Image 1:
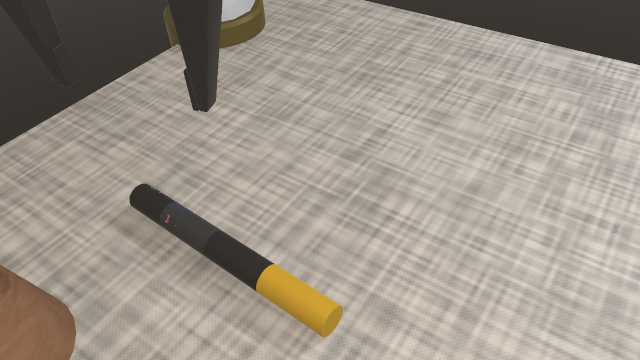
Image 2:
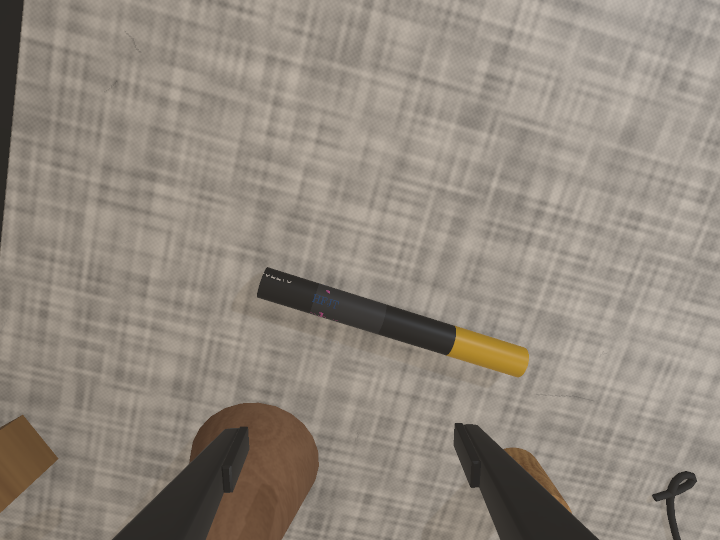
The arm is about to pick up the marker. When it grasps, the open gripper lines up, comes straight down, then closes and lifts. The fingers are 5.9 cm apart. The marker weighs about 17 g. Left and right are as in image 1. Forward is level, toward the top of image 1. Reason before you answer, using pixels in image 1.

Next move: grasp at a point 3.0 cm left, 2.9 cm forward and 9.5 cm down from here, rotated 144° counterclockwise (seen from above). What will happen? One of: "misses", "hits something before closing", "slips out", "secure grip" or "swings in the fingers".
Open fingertips: (125, 180) and (162, 240)
Their height above the table: 0.7 cm
Way in: clear.
The fingers overlap it by 0.9 cm from their tips.
They meet a corner or a slope.
That's too steep for friction to hold.
Answer: slips out
